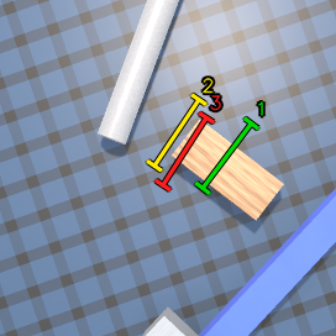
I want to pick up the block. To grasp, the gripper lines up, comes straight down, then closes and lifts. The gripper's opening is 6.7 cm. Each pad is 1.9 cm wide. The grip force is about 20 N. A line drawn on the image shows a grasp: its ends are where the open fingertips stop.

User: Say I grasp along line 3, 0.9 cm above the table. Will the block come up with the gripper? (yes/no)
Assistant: yes
